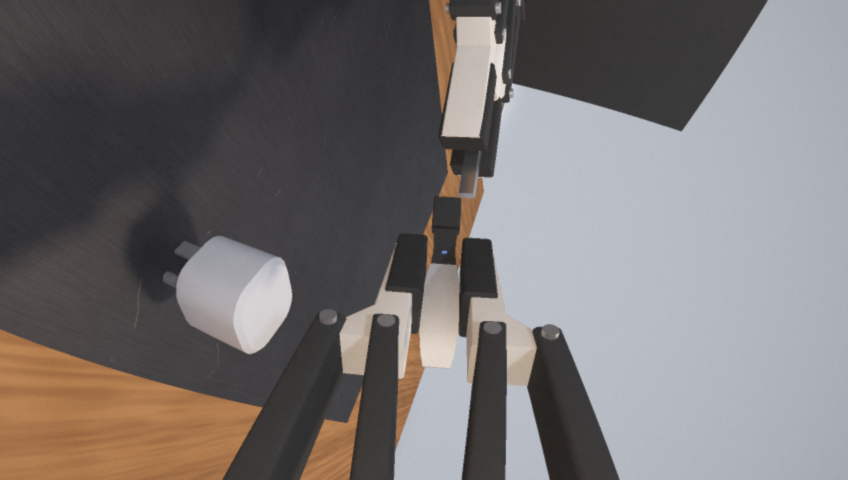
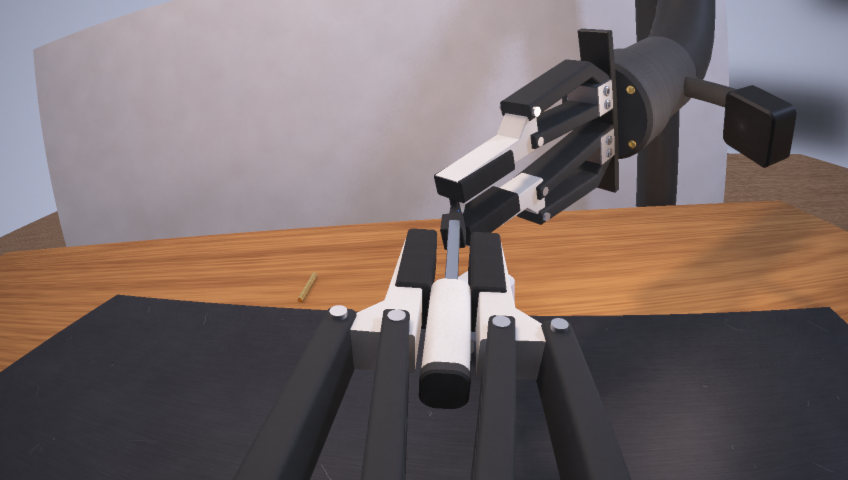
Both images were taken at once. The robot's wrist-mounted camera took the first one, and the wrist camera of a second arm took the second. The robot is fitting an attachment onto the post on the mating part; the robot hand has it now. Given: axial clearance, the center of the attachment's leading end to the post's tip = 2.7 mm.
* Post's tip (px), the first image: (466, 195)
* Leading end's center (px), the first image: (447, 201)
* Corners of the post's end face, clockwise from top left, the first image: (458, 192), (473, 193), (474, 198), (460, 197)
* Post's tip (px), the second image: (454, 226)
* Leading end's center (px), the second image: (452, 239)
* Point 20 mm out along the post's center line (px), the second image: (455, 204)
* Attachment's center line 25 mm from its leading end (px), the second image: (455, 206)
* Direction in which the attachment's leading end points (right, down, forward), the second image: [-0.10, 0.57, -0.82]
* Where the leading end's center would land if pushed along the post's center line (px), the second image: (452, 242)
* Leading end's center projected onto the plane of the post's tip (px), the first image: (448, 194)
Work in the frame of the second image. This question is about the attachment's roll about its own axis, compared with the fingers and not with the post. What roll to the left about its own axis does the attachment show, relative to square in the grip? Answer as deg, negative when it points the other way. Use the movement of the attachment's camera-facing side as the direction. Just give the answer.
0
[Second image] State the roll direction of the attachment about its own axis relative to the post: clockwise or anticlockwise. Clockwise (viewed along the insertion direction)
Clockwise
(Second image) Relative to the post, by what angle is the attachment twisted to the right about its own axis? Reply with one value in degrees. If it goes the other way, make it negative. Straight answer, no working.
-12
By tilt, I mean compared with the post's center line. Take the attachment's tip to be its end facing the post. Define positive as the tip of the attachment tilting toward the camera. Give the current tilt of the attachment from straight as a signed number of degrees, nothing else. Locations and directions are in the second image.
-6
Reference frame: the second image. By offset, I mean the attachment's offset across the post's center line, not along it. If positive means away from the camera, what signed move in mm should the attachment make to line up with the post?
-6.8 mm
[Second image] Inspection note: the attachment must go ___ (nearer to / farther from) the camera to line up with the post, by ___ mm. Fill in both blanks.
Nearer to, 6.8 mm
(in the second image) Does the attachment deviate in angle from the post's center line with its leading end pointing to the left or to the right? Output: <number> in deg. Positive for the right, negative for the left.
-1
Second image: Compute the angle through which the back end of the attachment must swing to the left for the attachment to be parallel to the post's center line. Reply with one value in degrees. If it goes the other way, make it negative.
1
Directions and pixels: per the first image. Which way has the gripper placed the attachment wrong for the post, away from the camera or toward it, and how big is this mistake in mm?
Away from the camera, 2.0 mm.
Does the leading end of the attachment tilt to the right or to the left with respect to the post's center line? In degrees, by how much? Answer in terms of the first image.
Left, 6°
